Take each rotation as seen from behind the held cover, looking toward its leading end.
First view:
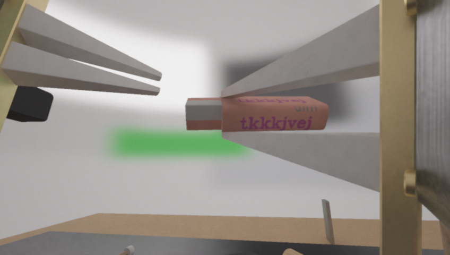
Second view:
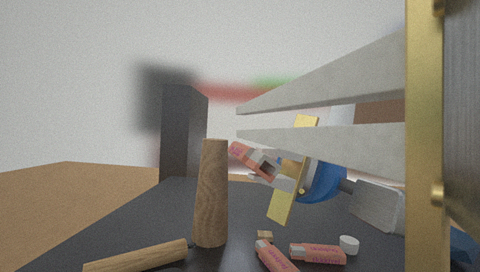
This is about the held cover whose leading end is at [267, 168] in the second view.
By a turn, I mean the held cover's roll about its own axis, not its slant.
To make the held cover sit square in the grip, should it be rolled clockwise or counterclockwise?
clockwise

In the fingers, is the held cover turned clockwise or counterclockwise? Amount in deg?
21° counterclockwise
